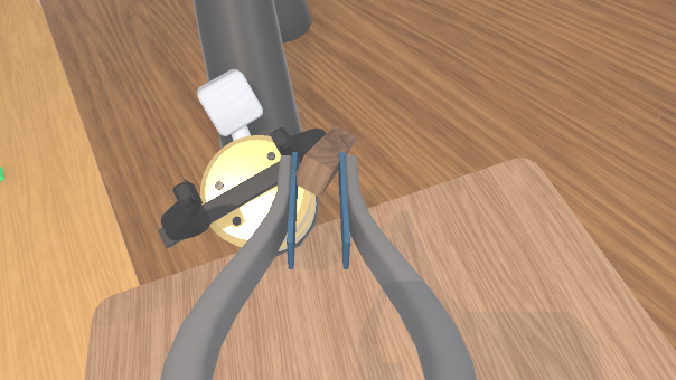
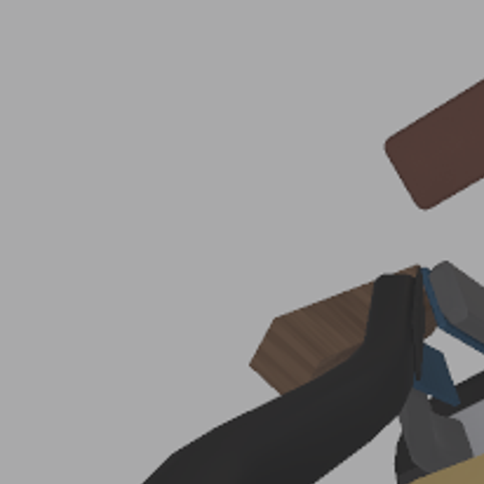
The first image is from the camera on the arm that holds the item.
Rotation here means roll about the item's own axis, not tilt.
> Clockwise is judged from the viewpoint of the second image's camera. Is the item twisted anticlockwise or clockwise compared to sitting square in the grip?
Anticlockwise

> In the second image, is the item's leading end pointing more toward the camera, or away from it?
Toward

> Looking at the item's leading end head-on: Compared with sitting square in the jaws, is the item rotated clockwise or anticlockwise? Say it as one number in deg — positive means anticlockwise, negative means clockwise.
+24

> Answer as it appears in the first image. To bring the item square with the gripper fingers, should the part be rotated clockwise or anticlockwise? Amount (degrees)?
24° anticlockwise
